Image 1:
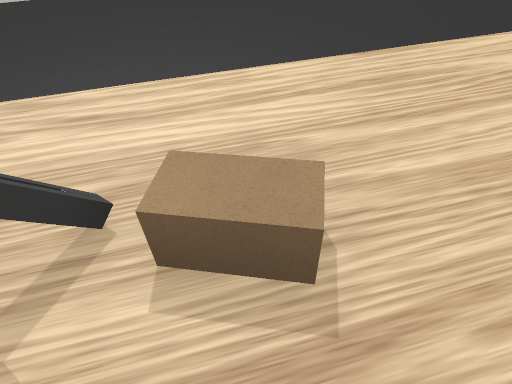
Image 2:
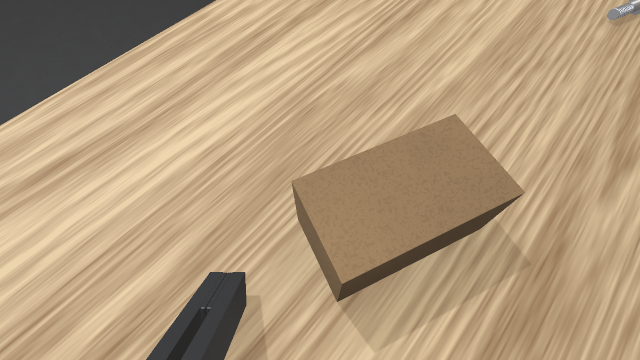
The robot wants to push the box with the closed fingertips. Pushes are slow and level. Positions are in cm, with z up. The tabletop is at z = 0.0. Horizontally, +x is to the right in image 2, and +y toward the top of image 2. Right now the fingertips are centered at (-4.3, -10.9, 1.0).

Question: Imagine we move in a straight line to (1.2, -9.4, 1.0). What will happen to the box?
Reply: It slides, and turns counterclockwise by about 10° (seen from above).
